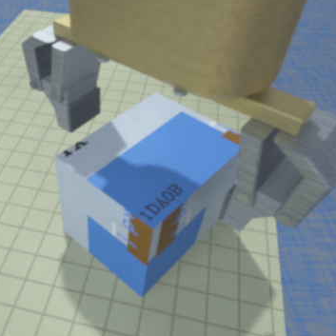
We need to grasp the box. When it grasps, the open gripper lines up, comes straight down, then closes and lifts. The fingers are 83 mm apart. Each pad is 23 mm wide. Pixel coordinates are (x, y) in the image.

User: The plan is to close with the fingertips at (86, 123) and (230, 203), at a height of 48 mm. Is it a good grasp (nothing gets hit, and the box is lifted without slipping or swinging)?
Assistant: Yes
